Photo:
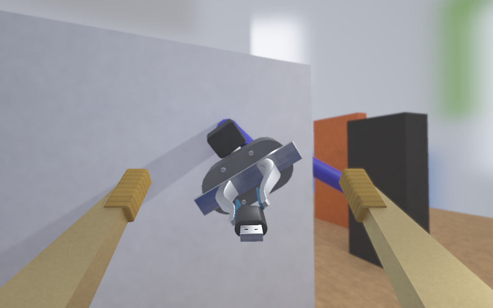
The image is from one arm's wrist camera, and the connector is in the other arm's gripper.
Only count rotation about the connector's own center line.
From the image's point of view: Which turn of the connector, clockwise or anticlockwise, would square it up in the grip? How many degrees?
anticlockwise, 30°
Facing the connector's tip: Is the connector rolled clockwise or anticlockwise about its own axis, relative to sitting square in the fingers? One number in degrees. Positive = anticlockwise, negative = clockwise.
-30
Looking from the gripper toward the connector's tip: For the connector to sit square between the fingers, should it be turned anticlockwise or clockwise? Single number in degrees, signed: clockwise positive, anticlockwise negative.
30
